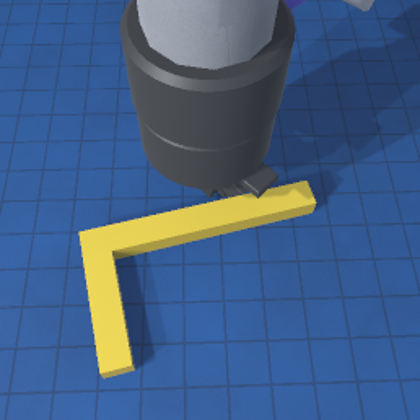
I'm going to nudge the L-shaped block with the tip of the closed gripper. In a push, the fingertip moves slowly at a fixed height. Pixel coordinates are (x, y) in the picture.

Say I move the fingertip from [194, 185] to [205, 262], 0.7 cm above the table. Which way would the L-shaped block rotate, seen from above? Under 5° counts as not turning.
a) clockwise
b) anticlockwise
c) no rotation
a
